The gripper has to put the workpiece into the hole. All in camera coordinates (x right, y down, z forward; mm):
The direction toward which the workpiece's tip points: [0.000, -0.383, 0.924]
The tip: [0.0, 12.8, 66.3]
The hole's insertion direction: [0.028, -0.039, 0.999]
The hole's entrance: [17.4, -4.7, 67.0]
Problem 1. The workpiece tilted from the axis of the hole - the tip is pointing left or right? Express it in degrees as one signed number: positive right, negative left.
-1
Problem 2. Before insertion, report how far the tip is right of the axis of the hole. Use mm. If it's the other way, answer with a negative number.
-17.4
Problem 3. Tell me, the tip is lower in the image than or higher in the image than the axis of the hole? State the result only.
Lower
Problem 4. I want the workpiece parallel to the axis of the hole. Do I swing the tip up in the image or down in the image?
Down
